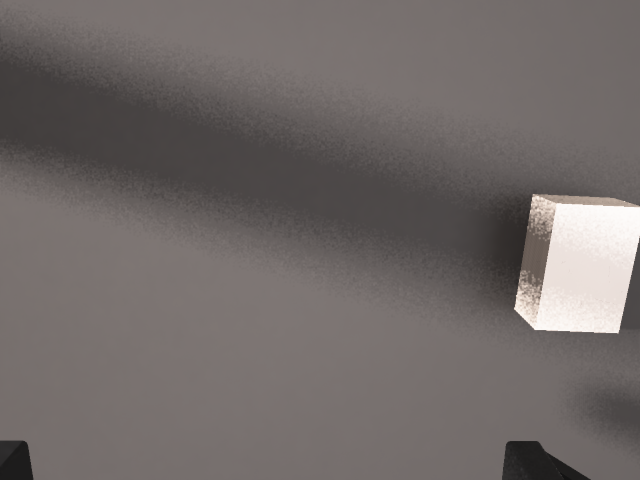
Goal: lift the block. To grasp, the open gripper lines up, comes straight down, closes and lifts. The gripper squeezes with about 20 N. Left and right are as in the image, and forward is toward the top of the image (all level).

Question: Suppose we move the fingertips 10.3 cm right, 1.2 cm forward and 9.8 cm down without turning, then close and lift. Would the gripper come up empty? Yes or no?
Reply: No

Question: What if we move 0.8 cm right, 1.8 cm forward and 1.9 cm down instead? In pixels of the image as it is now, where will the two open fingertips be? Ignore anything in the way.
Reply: (103, 350) and (511, 351)
